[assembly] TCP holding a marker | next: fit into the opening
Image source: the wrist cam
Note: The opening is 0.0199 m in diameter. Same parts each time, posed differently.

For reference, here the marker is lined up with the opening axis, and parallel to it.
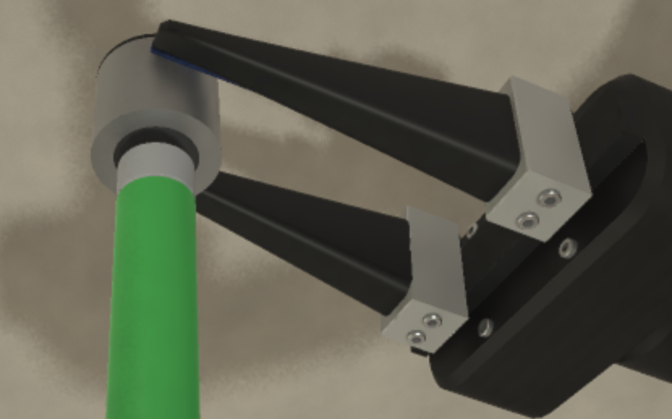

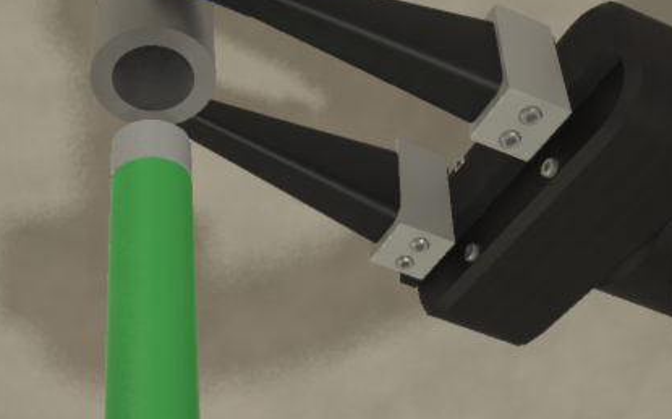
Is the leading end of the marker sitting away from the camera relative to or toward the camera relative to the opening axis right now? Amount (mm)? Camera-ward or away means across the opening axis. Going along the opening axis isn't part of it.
2.3 mm toward

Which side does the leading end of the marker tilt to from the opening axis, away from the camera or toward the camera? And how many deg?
6 deg toward
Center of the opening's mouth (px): (153, 79)
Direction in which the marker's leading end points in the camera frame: [-0.02, -0.84, 0.54]

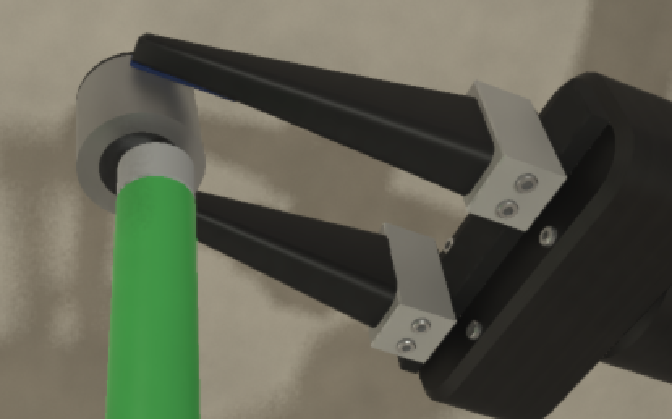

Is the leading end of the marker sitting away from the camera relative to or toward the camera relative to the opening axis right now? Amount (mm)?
2.5 mm toward

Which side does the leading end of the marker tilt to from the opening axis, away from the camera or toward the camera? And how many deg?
7 deg toward
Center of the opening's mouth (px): (141, 167)
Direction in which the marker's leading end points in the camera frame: [-0.01, -0.78, 0.63]

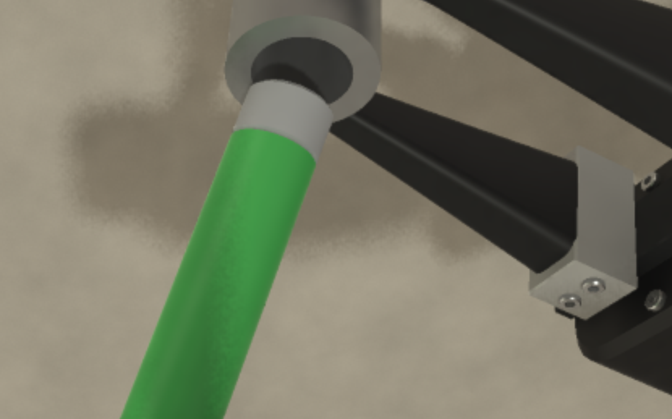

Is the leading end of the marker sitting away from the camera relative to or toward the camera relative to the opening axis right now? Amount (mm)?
4.4 mm away

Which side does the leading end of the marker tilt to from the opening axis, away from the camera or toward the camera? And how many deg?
15 deg toward
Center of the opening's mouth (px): (301, 74)
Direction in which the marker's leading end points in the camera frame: [0.35, -0.91, 0.23]

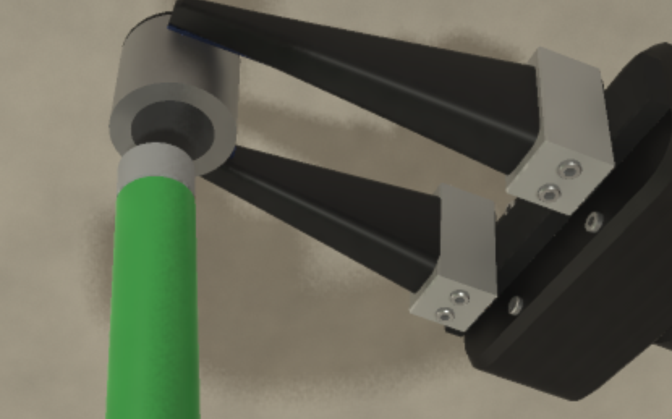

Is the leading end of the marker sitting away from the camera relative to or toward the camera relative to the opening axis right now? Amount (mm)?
0.7 mm away

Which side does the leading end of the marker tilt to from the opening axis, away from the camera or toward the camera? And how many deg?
1 deg away
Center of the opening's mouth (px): (172, 133)
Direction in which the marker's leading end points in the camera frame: [-0.01, -0.78, 0.63]

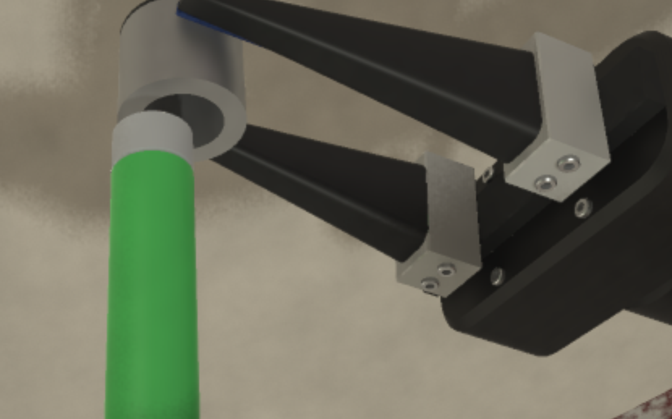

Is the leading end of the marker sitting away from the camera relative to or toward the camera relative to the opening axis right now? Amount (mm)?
9.2 mm toward

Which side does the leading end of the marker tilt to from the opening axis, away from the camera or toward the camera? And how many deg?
0 deg
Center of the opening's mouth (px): (181, 122)
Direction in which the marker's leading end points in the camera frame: [-0.02, -0.86, 0.50]

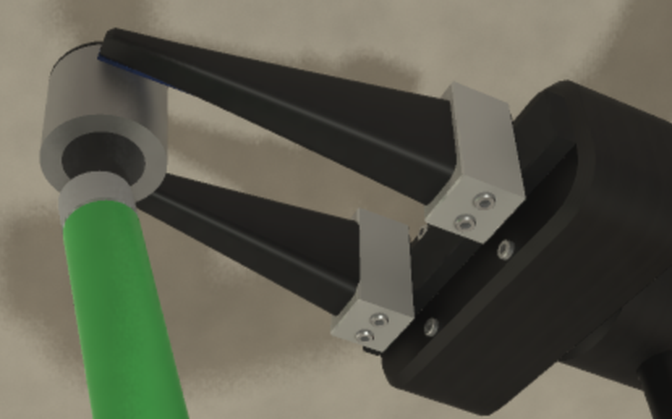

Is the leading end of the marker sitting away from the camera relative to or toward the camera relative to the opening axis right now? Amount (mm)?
3.2 mm away

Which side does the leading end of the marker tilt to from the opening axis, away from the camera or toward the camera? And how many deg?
7 deg away
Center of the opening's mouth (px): (103, 163)
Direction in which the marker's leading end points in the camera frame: [-0.20, -0.69, 0.69]

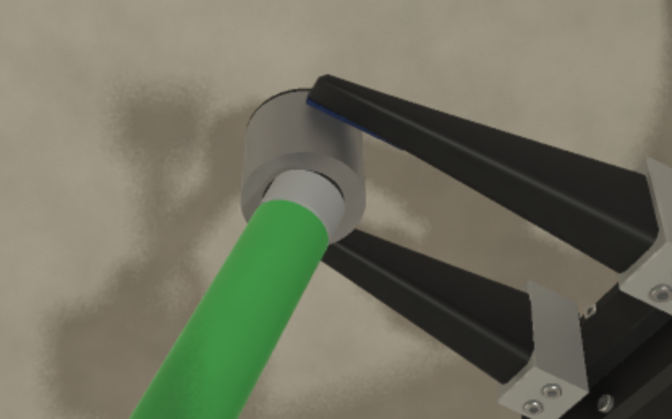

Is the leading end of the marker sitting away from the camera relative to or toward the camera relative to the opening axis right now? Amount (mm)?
10.7 mm toward

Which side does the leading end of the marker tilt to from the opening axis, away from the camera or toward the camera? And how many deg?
3 deg toward
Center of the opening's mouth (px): (302, 202)
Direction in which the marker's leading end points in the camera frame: [0.43, -0.68, 0.59]
